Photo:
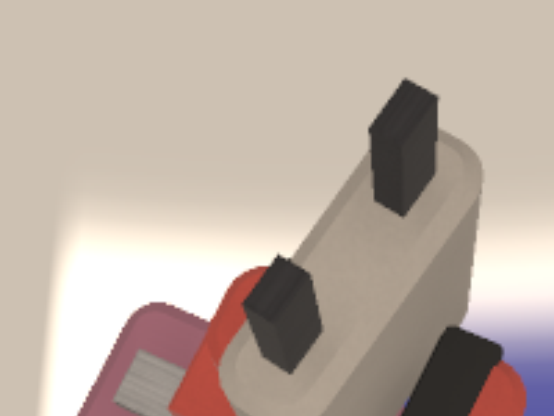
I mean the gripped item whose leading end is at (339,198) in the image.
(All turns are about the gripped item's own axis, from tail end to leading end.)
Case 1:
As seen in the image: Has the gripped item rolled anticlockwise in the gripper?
No
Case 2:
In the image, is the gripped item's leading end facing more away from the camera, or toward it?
Toward
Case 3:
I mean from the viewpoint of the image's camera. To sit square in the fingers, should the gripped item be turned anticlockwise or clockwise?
Anticlockwise
